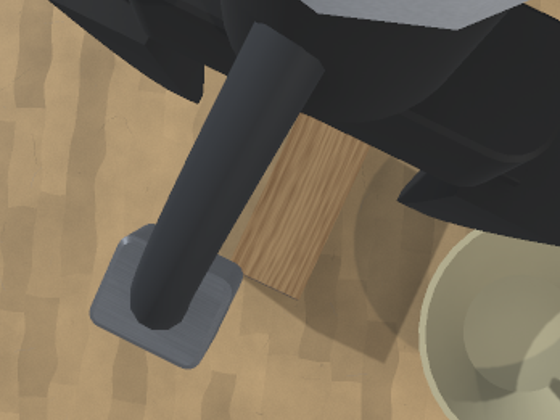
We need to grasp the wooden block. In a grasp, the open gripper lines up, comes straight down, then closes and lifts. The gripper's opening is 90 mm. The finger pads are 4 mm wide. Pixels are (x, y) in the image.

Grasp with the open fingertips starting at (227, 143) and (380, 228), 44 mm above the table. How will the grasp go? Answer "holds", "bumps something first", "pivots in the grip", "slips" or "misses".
misses
